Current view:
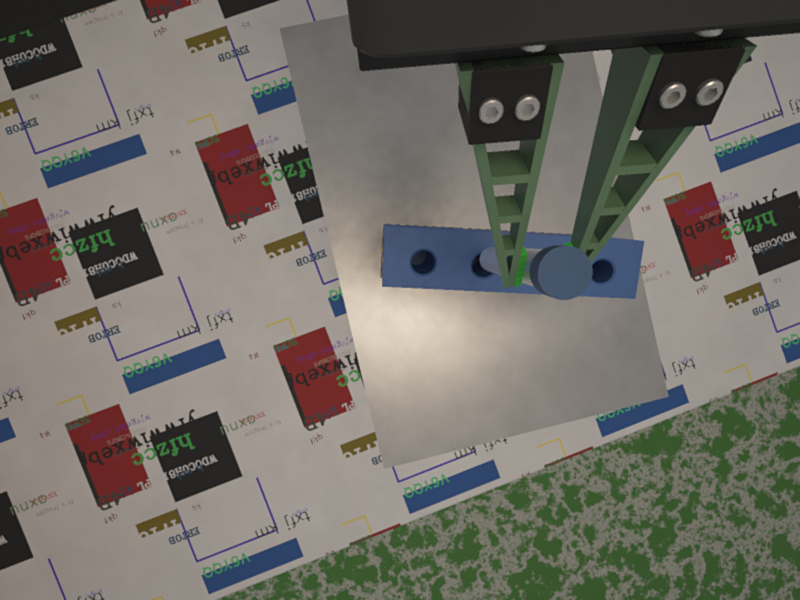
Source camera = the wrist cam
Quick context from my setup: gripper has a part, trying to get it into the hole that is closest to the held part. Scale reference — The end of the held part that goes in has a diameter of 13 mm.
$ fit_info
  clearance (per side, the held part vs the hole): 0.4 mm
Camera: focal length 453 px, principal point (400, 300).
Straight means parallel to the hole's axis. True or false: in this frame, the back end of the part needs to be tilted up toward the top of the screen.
False

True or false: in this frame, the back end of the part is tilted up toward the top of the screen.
True

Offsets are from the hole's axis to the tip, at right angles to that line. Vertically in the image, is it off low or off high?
High

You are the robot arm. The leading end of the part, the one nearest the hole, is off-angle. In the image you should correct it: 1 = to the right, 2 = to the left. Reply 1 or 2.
2
